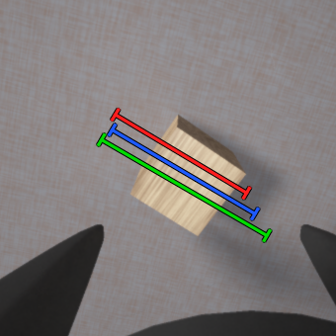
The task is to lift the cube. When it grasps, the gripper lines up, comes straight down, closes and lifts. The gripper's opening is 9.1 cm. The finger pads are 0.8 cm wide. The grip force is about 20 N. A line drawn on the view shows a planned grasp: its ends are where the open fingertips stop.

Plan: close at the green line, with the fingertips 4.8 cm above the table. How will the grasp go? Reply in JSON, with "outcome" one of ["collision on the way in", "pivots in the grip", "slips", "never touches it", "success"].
{"outcome": "never touches it"}
